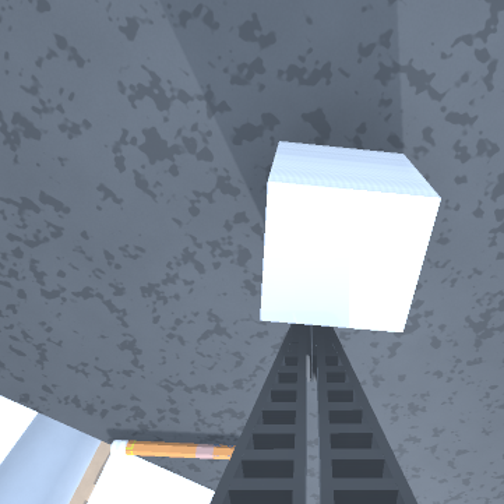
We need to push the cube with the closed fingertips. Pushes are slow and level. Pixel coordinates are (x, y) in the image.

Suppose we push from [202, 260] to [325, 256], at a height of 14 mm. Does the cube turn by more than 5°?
Yes.

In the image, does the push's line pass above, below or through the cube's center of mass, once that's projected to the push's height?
Below it

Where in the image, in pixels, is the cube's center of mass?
[337, 230]
